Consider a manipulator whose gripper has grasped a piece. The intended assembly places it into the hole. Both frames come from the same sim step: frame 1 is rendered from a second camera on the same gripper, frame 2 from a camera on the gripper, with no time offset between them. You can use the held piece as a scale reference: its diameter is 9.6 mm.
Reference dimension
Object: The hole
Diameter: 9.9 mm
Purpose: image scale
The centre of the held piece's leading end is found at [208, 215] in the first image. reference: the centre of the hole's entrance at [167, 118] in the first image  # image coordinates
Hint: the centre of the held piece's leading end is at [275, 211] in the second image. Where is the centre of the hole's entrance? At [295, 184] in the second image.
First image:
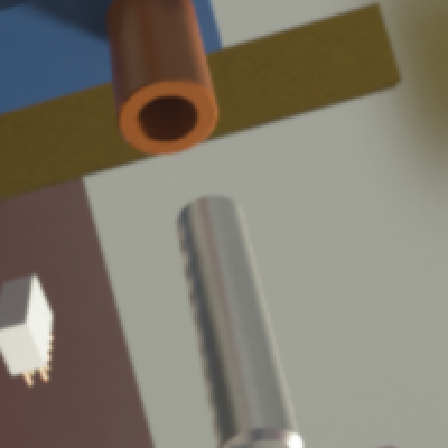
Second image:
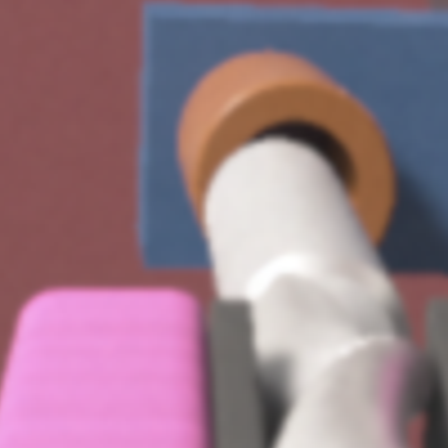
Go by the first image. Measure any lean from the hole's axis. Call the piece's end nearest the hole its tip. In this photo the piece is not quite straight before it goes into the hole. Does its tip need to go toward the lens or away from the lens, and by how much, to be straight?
Toward the lens, 2°
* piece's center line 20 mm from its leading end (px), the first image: [231, 322]
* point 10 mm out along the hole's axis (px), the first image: [175, 161]
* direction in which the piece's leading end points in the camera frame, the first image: [-0.13, -0.59, 0.79]
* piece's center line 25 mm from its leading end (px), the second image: [301, 288]
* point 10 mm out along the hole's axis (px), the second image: [307, 202]
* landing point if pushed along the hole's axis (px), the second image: [252, 171]
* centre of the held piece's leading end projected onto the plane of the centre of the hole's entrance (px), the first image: [189, 117]
